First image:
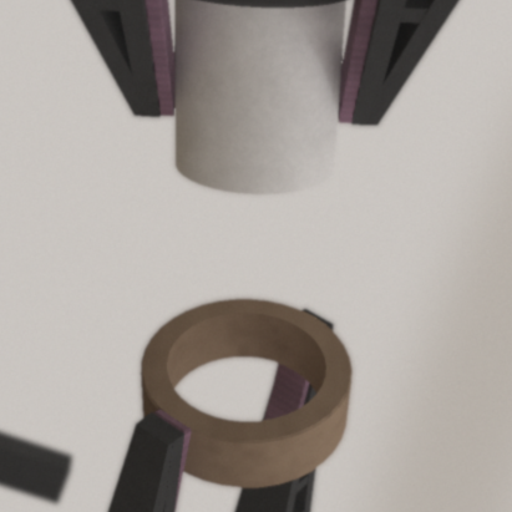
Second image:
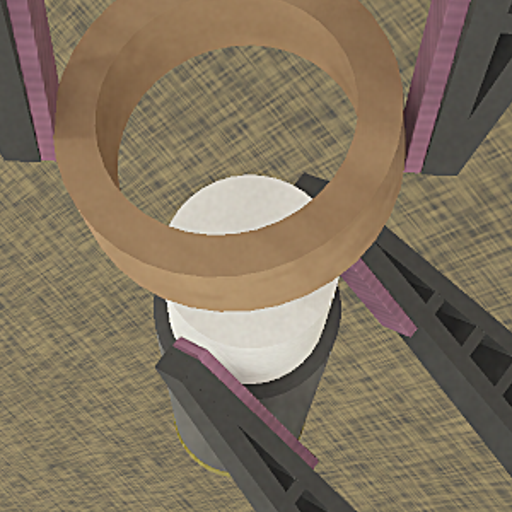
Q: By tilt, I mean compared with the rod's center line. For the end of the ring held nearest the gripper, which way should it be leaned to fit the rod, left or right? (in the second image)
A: right
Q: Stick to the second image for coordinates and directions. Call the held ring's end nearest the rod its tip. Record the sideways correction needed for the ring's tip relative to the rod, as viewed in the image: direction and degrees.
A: Left, 9°
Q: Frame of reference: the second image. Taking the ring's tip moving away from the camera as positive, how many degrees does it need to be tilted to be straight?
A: 6°
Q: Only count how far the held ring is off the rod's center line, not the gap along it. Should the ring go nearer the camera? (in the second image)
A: Yes
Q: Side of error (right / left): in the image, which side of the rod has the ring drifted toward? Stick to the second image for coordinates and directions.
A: Left
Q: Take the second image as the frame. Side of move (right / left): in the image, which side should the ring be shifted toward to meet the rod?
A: Right
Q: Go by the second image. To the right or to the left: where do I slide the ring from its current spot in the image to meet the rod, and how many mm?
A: To the right, 1.7 mm
